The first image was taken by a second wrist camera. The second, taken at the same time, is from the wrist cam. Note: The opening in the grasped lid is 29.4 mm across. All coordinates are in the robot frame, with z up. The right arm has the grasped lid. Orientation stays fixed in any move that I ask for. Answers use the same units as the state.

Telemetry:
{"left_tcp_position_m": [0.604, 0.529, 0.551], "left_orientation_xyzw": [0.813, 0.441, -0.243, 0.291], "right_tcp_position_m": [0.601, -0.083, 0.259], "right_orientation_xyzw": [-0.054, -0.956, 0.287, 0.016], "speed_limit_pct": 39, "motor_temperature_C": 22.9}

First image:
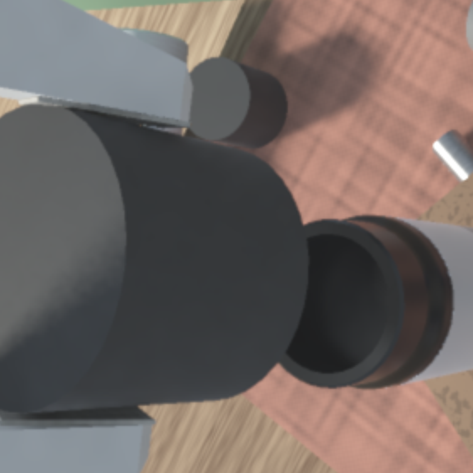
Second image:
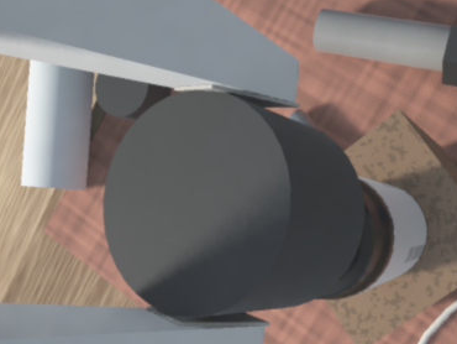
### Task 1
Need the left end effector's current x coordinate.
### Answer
0.604 m
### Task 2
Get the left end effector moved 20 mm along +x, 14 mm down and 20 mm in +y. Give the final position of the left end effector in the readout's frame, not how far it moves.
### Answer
[0.624, 0.549, 0.537]
